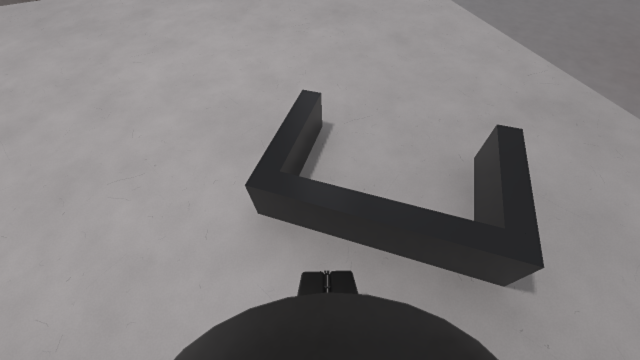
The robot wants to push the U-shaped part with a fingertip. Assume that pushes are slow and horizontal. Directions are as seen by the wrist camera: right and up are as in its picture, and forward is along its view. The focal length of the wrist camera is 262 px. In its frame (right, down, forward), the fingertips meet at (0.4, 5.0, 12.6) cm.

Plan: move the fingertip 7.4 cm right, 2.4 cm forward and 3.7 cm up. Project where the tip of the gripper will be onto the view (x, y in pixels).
(455, 201)

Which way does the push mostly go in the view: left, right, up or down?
right

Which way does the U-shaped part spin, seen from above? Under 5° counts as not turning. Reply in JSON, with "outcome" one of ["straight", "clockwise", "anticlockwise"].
{"outcome": "anticlockwise"}

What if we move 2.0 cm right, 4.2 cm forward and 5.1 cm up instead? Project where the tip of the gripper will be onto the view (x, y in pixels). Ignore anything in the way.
(356, 178)

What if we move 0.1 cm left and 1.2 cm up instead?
(325, 258)

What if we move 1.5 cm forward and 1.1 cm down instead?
(326, 293)

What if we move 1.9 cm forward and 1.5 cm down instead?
(326, 297)

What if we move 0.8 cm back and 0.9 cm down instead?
(327, 310)

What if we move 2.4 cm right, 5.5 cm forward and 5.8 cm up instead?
(360, 167)
